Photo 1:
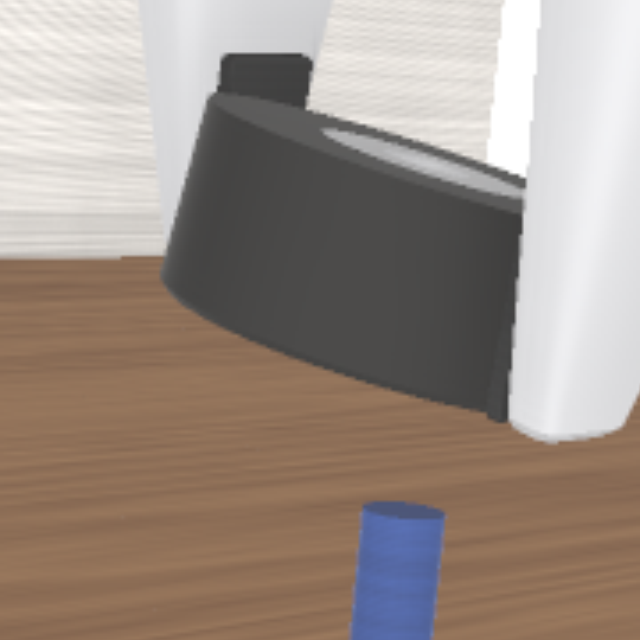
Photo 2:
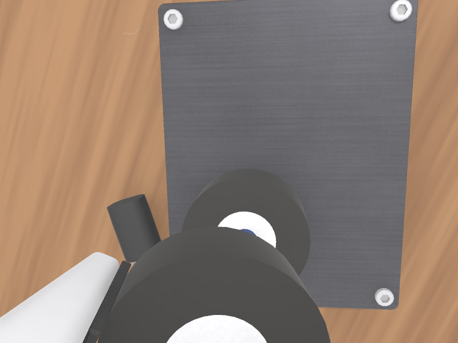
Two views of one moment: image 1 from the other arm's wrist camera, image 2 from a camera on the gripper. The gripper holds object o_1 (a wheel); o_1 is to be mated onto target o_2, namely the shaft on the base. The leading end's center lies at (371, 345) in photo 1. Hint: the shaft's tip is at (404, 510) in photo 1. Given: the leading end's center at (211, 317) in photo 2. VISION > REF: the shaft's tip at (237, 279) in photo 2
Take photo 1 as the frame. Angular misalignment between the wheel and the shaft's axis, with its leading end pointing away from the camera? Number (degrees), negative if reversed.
1.5

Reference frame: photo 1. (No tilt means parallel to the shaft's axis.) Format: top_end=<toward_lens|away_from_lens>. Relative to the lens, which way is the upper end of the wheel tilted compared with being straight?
top_end=toward_lens

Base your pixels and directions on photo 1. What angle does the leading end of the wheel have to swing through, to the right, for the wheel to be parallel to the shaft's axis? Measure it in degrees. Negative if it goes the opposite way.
11.4

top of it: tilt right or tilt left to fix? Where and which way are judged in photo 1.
left
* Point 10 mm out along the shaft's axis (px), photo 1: (414, 406)
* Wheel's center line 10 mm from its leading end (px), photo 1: (403, 242)
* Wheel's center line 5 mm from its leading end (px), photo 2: (212, 329)
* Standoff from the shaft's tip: 15.4 mm
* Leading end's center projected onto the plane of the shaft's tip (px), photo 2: (221, 284)
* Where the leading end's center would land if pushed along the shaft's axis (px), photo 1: (356, 505)

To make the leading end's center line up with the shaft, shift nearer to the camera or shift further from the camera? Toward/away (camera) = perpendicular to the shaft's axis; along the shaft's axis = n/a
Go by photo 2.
Nearer

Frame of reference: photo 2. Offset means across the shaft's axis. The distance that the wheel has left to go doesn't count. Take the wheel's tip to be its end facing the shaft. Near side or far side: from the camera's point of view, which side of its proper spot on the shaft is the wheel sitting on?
Far side

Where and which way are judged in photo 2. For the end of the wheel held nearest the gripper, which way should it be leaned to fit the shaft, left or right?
left

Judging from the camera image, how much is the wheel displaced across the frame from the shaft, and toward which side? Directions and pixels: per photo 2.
3.9 mm toward the left

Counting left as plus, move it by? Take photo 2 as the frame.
-3.9 mm
